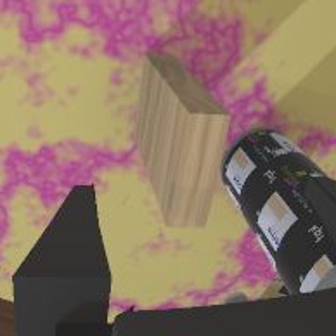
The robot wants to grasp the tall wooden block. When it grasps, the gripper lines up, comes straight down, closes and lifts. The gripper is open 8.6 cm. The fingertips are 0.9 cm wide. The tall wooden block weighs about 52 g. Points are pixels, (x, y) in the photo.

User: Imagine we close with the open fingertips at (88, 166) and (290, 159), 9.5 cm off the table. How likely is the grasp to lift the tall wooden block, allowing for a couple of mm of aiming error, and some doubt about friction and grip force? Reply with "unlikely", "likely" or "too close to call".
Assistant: too close to call
